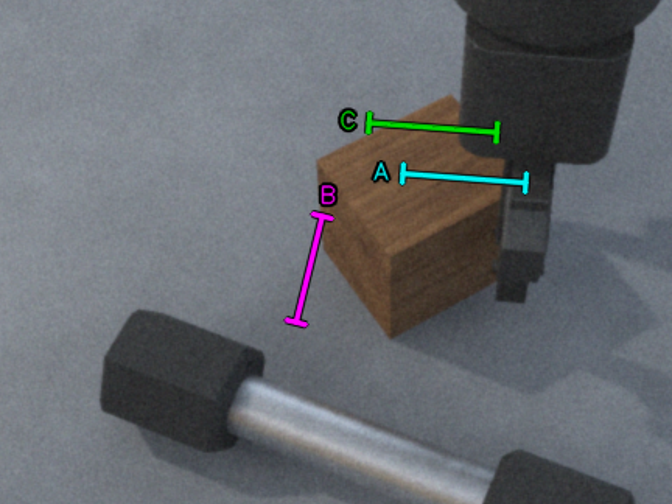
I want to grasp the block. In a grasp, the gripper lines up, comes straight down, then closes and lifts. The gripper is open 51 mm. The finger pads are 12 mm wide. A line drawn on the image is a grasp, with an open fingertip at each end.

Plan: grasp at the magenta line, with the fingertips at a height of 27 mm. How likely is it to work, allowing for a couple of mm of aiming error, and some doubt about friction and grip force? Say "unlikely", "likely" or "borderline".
unlikely
